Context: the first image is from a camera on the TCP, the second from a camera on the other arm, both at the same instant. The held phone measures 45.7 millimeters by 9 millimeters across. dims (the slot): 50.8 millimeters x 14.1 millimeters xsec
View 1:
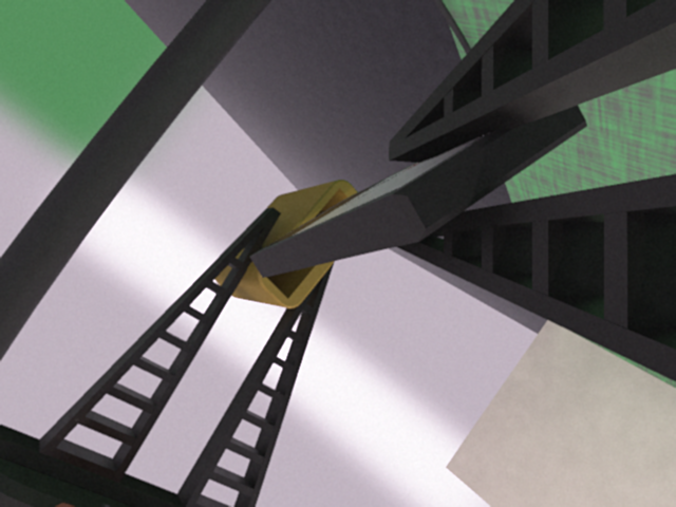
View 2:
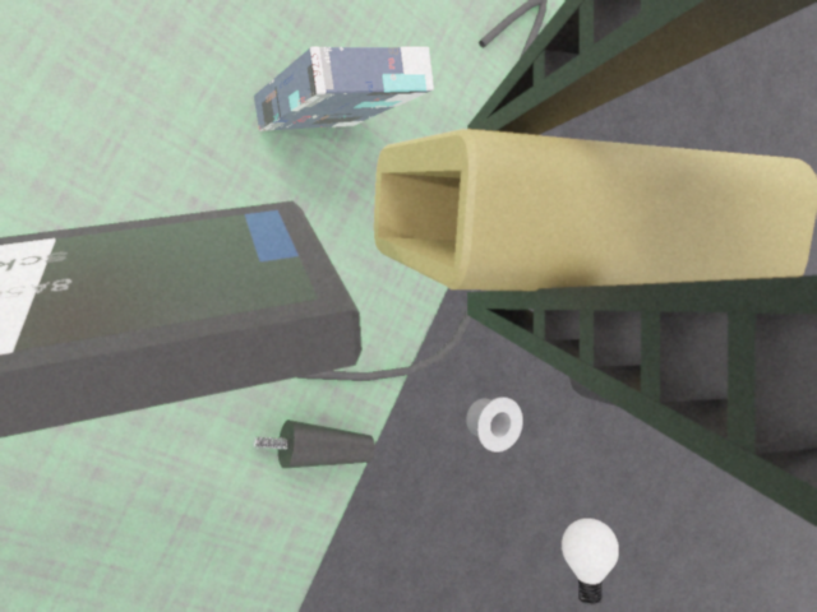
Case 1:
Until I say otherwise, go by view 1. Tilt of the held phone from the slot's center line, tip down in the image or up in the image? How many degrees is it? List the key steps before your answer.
Tip at (305, 236)
50 mm back along its center line: (359, 214)
If it were straight, that would be at (382, 230)
The difference has a component of 17.0 px up in the image
At about 3.41 px/mm, that's 17.0 / 3.41 = 5.0 mm
Its back end leans asin(5.0 / 50) = 6° that way, so its tip points down in the image
=> 6° down

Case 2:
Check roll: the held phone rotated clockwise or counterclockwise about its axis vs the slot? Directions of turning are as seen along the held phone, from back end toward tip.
clockwise

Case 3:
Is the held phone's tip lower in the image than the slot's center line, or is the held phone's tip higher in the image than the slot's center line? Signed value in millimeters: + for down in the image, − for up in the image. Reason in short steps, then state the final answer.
Tip at (305, 236), slot at (314, 241)
Gap along the axis ≈ 15.8 mm
Pushed straight in, it lands at (288, 237)
Its miss has a component of 5.8 px up in the image
Scale that way ≈ 2.43 px/mm
Offset = 5.8 / 2.43 = 2.4 mm
=> -2.4

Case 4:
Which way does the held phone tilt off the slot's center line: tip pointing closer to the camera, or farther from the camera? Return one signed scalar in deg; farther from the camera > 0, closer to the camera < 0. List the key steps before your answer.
Tip at (305, 236)
50 mm back along its center line: (359, 214)
If it were straight, that would be at (382, 230)
The difference has a component of 20.9 px closer to the camera
At about 2.81 px/mm, that's 20.9 / 2.81 = 7.4 mm
Its back end leans asin(7.4 / 50) = 9° that way, so its tip points farther from the camera
=> 9

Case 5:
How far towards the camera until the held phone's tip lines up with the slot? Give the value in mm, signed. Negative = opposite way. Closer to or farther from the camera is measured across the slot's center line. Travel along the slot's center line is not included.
-12.1

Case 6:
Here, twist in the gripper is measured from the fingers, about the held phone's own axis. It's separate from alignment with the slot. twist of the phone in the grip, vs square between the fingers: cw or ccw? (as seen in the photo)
ccw

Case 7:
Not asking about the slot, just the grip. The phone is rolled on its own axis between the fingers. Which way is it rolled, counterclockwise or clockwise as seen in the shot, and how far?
Counterclockwise, 31°
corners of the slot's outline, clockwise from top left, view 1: (339, 188), (359, 211), (288, 298), (264, 275)
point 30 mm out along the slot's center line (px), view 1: (353, 239)
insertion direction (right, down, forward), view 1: [-0.51, 0.01, 0.86]
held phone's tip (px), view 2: (327, 268)
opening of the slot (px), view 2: (410, 211)
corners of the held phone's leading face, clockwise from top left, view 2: (301, 208), (360, 312), (362, 350), (305, 238)
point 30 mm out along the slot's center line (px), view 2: (239, 202)
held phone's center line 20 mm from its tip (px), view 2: (203, 288)
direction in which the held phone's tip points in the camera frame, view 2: [0.95, -0.17, 0.28]
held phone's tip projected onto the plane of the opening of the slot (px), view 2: (418, 270)
